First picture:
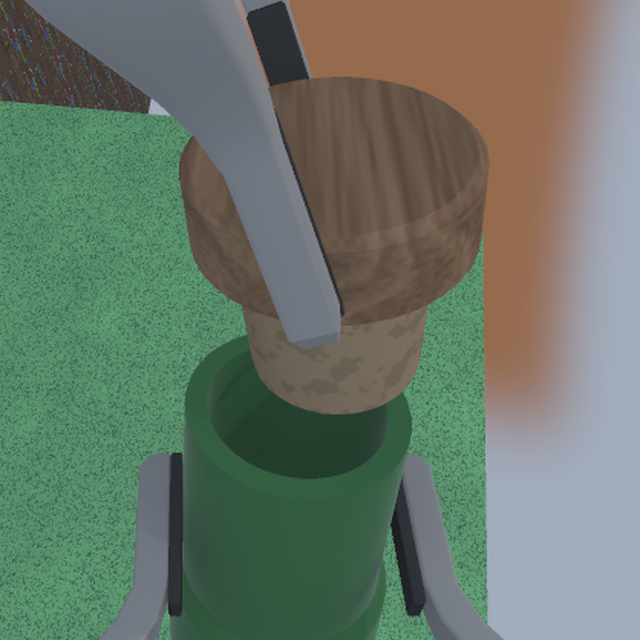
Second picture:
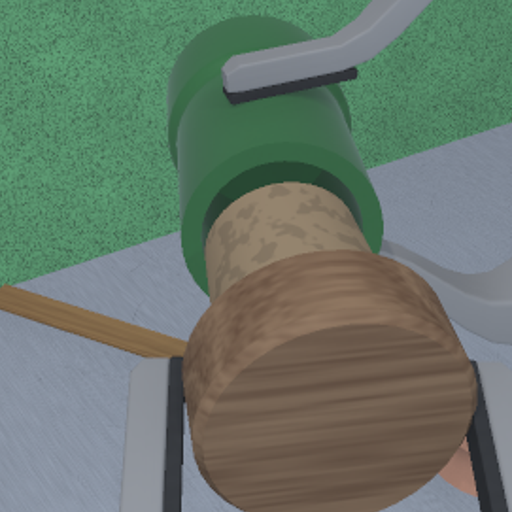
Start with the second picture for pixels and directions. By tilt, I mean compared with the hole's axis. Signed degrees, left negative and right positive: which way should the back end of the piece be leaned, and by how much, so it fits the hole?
-4°
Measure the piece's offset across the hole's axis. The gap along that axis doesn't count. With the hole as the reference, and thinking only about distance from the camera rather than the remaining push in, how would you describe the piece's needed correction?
Further from the camera
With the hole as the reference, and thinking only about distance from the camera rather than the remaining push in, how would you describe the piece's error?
Closer to the camera than the target
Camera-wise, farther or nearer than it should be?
Nearer
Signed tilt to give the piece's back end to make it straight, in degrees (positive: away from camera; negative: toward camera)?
-9°
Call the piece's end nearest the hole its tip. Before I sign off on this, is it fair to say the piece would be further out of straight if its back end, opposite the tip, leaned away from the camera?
Yes
